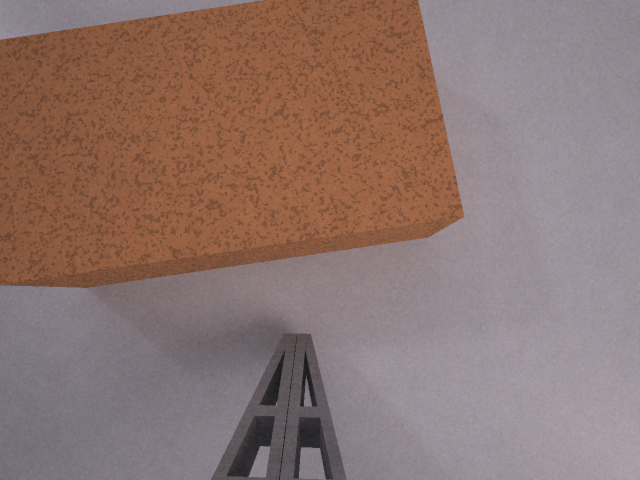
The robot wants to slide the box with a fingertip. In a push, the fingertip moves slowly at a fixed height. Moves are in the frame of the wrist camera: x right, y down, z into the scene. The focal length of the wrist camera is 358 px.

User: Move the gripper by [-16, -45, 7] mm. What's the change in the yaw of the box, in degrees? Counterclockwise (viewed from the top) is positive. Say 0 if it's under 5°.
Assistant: 0

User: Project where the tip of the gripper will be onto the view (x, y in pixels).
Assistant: [253, 209]
